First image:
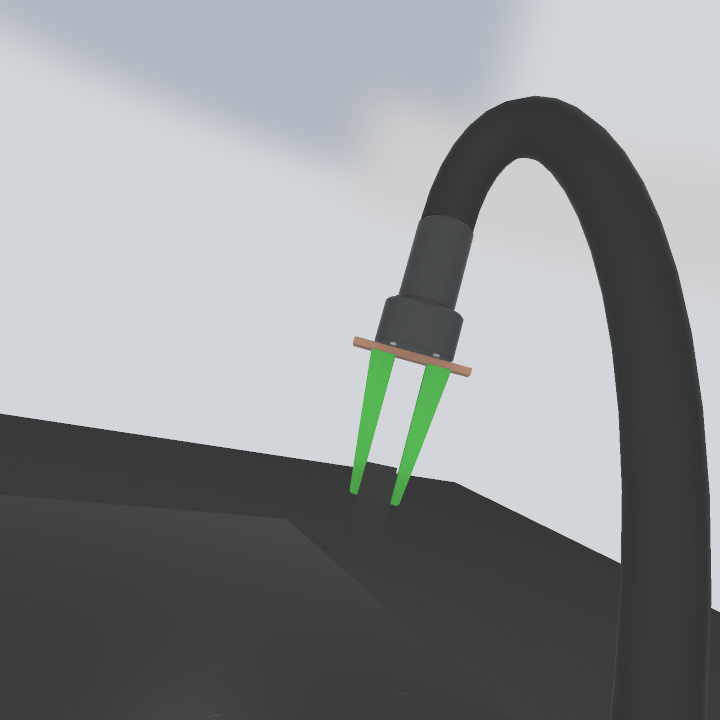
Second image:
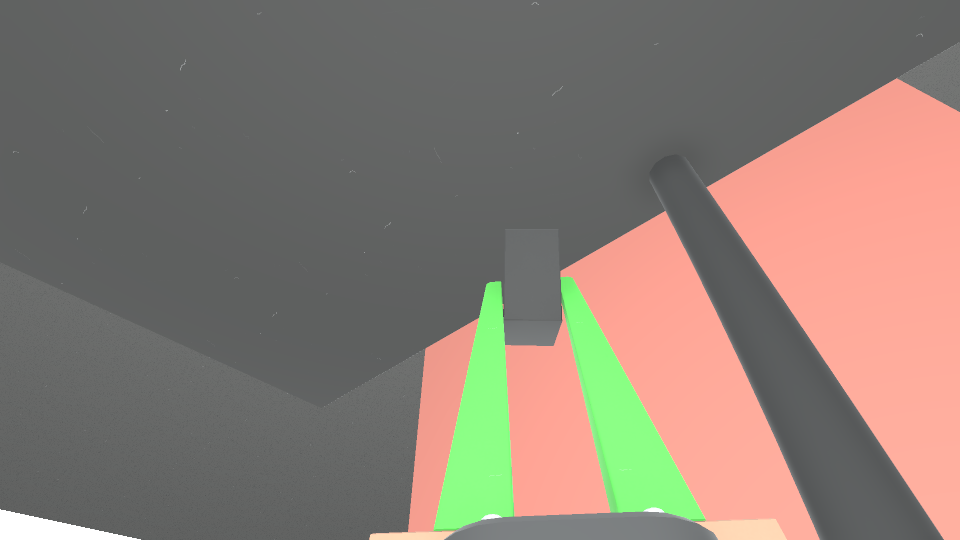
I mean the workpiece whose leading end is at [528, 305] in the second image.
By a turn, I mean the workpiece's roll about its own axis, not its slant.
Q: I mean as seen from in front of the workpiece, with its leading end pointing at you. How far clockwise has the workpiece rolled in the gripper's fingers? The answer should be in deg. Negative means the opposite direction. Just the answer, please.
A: -5
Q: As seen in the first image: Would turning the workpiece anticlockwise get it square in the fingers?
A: no
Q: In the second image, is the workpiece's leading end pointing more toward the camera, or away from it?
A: away
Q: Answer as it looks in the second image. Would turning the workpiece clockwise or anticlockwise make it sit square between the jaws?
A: anticlockwise
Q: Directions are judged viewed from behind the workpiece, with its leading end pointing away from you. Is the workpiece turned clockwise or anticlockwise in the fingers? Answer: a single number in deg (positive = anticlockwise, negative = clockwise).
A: -5
